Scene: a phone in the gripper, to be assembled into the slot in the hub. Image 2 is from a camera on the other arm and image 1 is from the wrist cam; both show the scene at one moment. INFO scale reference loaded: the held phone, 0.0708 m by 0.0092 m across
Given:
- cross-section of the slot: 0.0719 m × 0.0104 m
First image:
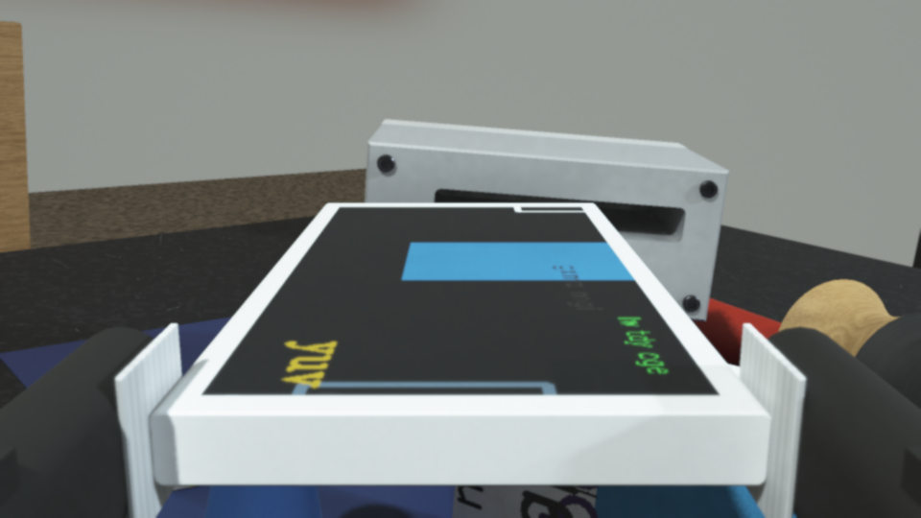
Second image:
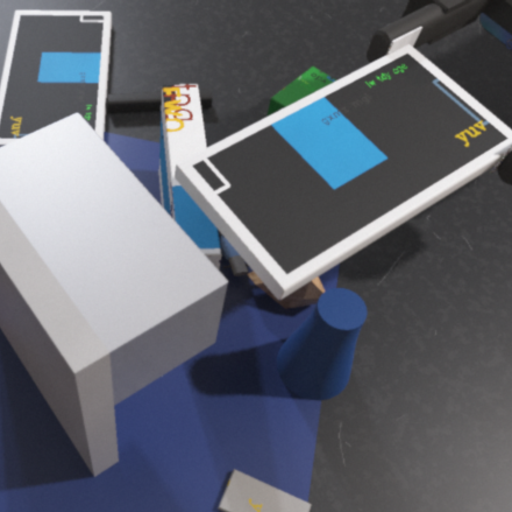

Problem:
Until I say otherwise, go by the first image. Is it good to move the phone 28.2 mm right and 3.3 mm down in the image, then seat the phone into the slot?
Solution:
No. Twist the phone 5° clockwise, as seen from its back end. Then make that move, and slide it straight in.
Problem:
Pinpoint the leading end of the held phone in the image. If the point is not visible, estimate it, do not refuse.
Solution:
(460, 220)
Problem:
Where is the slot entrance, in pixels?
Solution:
(559, 216)
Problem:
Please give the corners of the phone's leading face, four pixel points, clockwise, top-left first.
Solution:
(324, 203), (596, 203), (595, 237), (325, 237)
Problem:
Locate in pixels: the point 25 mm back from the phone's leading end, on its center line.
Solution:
(460, 241)
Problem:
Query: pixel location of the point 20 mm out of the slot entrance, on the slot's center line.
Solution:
(567, 231)
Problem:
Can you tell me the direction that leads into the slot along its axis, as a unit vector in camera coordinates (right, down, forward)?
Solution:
[0.00, -0.25, 0.97]
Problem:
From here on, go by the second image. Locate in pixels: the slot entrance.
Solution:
(140, 209)
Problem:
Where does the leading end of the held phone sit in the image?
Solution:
(225, 229)
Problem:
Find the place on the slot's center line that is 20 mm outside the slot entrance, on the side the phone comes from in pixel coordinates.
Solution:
(180, 188)
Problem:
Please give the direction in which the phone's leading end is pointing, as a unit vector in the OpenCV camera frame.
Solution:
[-0.83, 0.47, -0.29]
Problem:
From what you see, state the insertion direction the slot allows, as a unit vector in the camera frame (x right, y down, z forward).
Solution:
[-0.83, 0.47, -0.31]
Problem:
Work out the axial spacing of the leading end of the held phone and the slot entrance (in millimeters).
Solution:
21.6
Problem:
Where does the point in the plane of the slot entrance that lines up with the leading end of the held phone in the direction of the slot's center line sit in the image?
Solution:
(181, 254)
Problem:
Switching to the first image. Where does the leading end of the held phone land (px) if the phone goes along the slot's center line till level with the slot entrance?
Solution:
(460, 204)
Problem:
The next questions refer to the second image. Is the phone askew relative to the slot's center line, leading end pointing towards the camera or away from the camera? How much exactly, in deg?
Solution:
1° away
